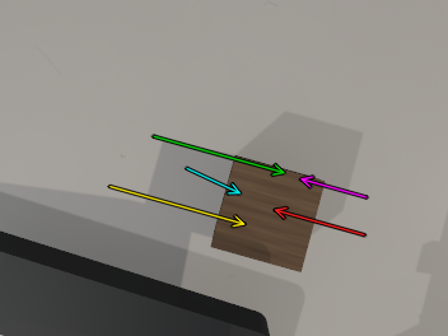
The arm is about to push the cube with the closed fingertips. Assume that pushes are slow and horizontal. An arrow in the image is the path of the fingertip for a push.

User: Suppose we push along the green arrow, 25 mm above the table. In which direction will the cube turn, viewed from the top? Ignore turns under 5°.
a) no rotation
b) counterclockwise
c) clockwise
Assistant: c
